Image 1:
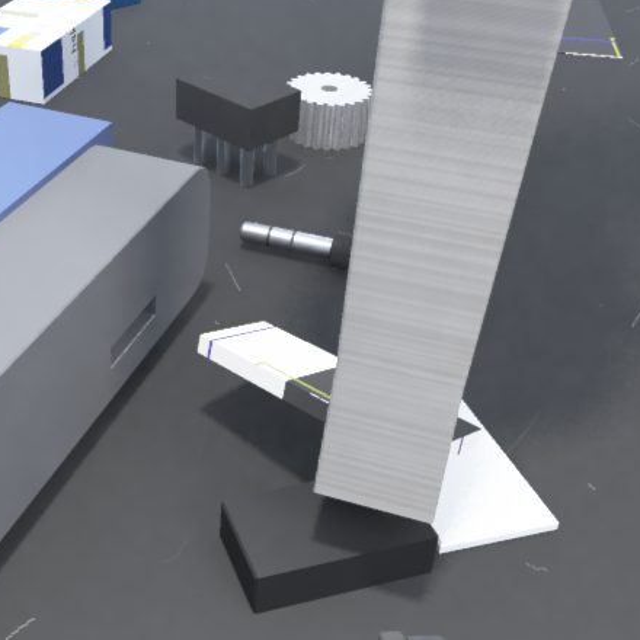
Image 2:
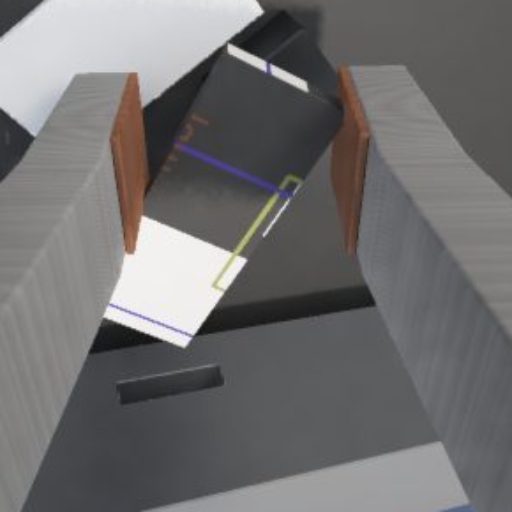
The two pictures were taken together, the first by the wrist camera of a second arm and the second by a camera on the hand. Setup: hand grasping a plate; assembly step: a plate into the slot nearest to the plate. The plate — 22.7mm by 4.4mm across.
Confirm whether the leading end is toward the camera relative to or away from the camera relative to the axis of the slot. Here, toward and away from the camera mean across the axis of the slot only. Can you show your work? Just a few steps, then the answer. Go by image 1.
Image 1: leading end at (231, 336), slot at (134, 330)
Image 2: leading end at (135, 320), slot at (171, 383)
Let g be the gap along the axis, d the offset away from image 1's camera, and s the offset downward in image 1
s ≈ -5.2 mm
In image 1 it looks 23.1 mm out along the axis: 0.93 g + 0.37 d = 23.1
In image 2 it looks -8.2 mm across the axis (right is positive): -0.92 d + 0.39 s = -8.2
Solving: g = 22.2 mm, d = 6.7 mm
Answer: Away
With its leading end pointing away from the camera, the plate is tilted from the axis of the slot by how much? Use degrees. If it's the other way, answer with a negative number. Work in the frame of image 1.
+21
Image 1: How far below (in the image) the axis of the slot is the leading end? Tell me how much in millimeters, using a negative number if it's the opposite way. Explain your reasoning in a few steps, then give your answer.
Leading end at (231, 336), slot at (134, 330)
Gap along the axis ≈ 22.2 mm
Pushed straight in, it lands at (149, 313)
Its miss has a component of 20.9 px up in the image
Scale that way ≈ 4.02 px/mm
Offset = 20.9 / 4.02 = 5.2 mm
Answer: -5.2
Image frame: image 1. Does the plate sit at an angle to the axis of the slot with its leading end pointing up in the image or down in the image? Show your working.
Leading end at (231, 336)
50 mm back along its center line: (402, 425)
If it were straight, that would be at (437, 393)
The difference has a component of 39.4 px down in the image
At about 4.62 px/mm, that's 39.4 / 4.62 = 8.5 mm
Its rear end leans asin(8.5 / 50) = 10° that way, so its leading end points up in the image
Answer: Up
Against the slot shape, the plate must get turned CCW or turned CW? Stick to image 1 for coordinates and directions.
CCW
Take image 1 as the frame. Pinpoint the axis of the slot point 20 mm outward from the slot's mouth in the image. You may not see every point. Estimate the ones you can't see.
(209, 352)
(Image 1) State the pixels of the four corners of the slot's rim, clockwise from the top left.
(155, 296), (155, 314), (111, 367), (111, 348)
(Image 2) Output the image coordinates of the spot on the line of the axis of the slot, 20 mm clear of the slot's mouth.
(174, 322)
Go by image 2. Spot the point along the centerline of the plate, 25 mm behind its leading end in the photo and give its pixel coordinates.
(188, 236)
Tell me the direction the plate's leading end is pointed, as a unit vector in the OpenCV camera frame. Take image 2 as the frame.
[-0.45, 0.76, 0.47]
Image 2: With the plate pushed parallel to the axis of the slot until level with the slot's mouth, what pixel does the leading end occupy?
(134, 389)
